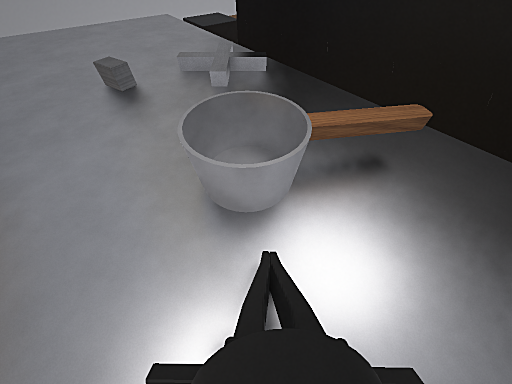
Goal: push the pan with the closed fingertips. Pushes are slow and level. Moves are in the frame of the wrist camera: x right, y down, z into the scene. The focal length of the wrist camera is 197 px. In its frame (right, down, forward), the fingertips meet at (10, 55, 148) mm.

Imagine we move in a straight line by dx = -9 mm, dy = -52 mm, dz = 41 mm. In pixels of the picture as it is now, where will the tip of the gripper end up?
(257, 194)

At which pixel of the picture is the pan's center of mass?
(255, 154)

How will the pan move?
It slides along with almost no turn.
